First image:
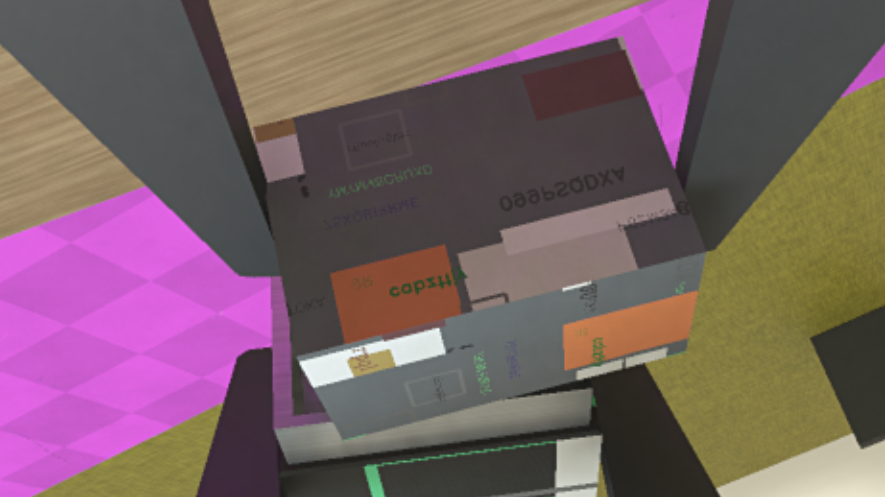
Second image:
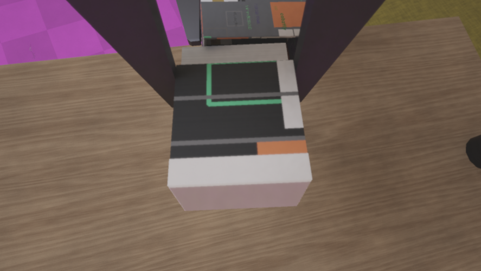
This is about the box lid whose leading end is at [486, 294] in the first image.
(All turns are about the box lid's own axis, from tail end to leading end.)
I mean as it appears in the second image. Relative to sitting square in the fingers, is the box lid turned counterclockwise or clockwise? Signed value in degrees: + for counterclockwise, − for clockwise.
-10.9
